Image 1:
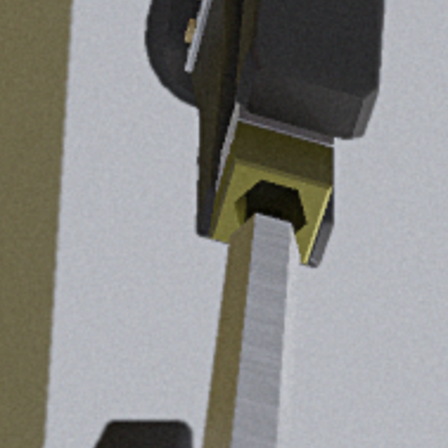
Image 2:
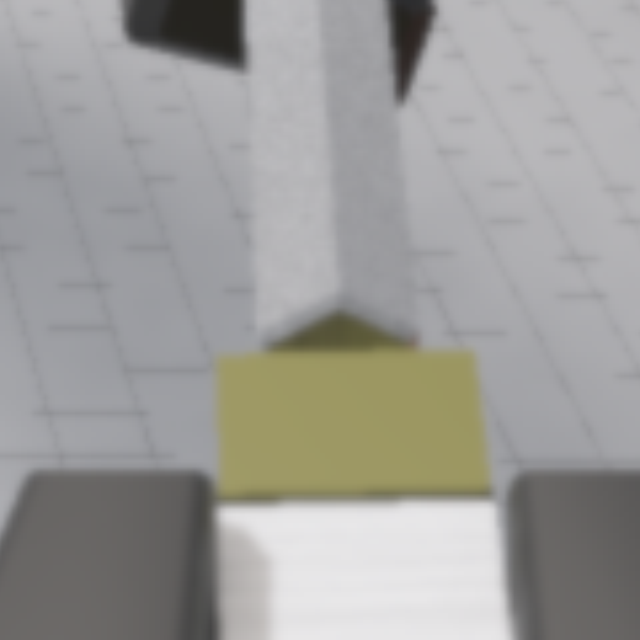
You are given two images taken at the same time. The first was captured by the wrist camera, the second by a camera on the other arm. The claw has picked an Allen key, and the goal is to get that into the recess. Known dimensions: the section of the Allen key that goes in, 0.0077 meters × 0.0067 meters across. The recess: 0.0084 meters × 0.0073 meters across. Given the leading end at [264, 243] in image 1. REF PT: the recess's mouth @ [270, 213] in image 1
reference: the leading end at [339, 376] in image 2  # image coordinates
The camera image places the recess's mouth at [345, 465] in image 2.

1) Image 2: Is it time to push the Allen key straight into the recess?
Yes. It's lined up and straight, so push it straight in.
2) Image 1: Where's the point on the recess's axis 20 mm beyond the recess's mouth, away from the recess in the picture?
[262, 304]
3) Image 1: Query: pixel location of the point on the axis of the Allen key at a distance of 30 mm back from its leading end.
[250, 396]
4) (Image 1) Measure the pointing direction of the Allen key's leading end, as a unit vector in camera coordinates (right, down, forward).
[0.03, -0.55, 0.83]
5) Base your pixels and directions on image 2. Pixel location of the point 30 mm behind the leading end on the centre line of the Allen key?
[316, 45]
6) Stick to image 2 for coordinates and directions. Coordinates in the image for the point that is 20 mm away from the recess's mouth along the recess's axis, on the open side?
[329, 216]
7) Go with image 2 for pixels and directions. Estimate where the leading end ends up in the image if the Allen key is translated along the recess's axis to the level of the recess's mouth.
[345, 472]
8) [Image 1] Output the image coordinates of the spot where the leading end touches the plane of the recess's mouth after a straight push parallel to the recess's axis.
[267, 212]
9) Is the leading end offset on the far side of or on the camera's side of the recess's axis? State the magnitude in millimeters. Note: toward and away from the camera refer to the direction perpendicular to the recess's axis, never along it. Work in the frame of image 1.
0 mm
